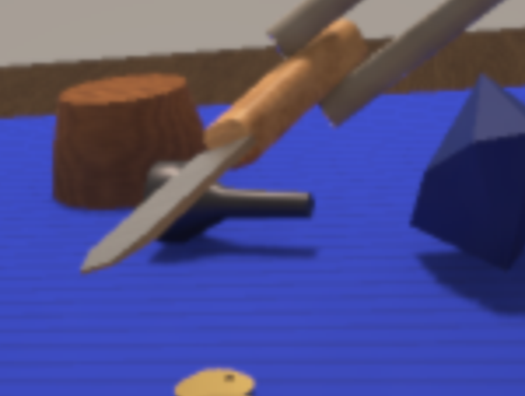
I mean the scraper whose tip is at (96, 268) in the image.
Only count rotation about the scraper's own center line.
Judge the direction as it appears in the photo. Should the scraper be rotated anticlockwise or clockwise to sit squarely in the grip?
anticlockwise
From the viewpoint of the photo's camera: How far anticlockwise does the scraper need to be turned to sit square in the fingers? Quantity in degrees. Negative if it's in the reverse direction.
8
